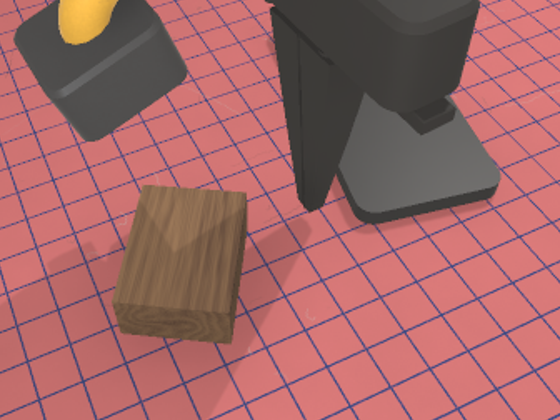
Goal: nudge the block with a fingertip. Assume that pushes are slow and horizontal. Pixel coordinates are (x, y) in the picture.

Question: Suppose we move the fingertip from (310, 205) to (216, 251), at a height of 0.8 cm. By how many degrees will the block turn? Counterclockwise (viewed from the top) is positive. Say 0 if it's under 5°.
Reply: 19
